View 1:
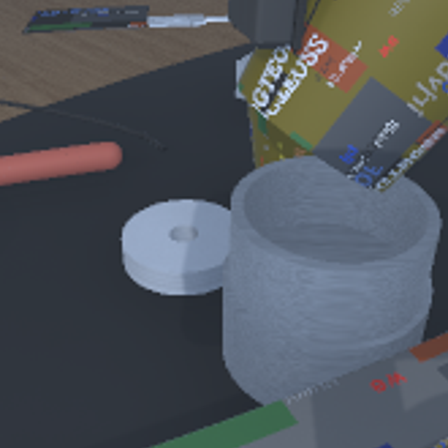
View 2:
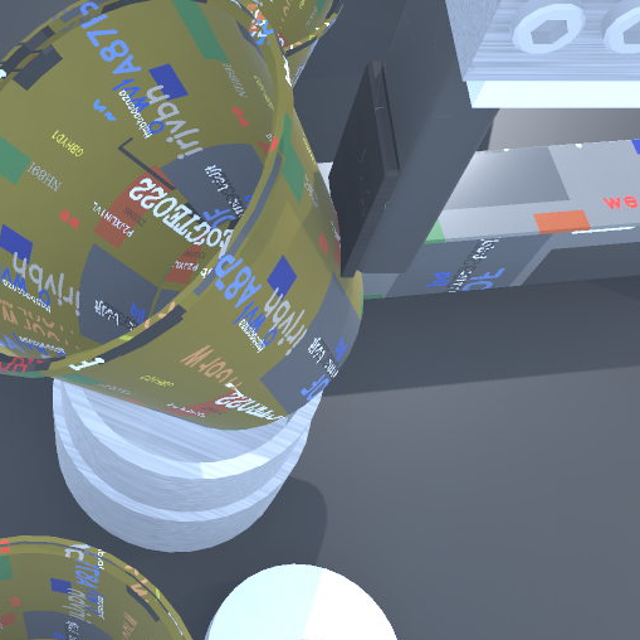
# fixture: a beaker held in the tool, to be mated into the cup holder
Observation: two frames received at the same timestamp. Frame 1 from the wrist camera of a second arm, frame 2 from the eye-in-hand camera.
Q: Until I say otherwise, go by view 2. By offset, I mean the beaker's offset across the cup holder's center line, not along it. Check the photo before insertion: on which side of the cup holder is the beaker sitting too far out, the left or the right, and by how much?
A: The right, 8 mm

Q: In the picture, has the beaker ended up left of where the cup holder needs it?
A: No

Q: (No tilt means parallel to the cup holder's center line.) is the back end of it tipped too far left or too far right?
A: left

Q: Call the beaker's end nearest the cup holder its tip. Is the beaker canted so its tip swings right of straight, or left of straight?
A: Right

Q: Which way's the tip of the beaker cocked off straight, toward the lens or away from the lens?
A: Away
